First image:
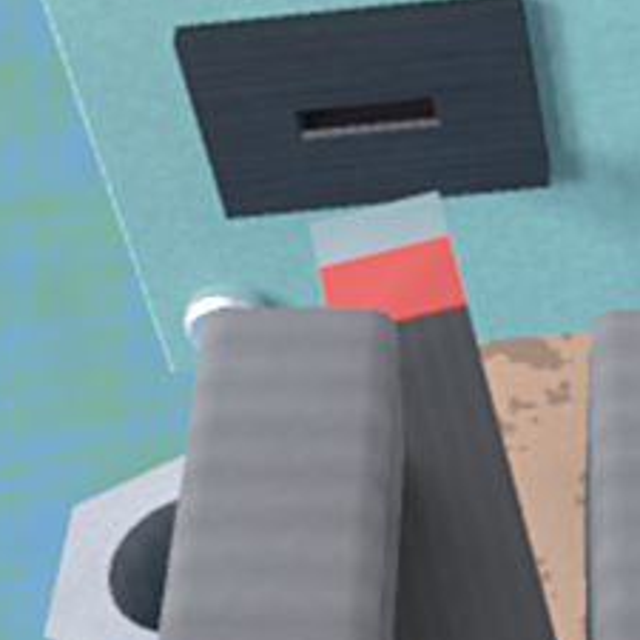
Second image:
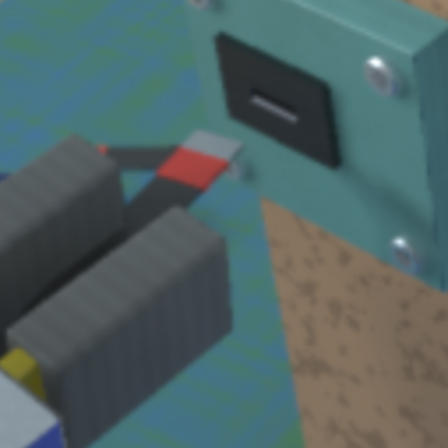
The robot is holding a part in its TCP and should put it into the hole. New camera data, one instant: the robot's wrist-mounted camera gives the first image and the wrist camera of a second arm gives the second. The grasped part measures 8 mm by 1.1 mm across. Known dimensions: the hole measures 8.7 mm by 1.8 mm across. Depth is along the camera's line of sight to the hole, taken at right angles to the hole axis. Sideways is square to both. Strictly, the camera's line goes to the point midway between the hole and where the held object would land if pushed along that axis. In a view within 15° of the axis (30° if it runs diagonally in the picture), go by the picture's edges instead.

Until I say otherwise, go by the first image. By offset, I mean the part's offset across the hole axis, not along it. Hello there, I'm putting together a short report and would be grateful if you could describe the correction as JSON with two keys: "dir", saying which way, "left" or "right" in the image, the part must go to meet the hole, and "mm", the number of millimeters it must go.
{"dir": "left", "mm": 0.8}
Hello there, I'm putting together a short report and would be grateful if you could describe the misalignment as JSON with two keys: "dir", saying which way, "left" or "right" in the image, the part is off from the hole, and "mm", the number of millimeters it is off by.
{"dir": "right", "mm": 0.8}
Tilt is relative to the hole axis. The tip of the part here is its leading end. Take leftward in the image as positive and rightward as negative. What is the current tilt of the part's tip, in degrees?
11.0°
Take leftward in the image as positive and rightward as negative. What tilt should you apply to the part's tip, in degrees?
-11.0°
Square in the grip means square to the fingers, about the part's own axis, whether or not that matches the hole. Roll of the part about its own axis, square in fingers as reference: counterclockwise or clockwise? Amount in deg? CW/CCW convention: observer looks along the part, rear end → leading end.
9.1 deg counterclockwise
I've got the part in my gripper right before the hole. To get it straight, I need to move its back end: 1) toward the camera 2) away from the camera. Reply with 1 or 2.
2
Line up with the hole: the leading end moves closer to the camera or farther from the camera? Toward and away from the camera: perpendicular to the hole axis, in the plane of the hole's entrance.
Farther
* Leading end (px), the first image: (375, 213)
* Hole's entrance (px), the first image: (367, 117)
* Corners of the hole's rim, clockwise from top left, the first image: (298, 114), (432, 100), (436, 121), (304, 135)
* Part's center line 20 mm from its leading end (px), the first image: (430, 449)
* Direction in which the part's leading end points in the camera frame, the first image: [-0.24, -0.68, 0.70]
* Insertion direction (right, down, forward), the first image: [-0.04, -0.71, 0.71]
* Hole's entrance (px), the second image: (273, 103)
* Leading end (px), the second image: (221, 139)
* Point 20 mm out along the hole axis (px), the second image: (171, 179)
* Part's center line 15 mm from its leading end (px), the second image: (157, 205)
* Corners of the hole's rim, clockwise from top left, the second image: (251, 88), (293, 109), (295, 119), (252, 98)
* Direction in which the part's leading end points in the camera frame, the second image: [0.46, -0.49, 0.74]
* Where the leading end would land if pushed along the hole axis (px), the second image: (277, 97)
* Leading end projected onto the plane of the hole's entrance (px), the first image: (382, 95)
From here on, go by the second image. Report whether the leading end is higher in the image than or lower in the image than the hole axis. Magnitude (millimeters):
0.3 mm higher
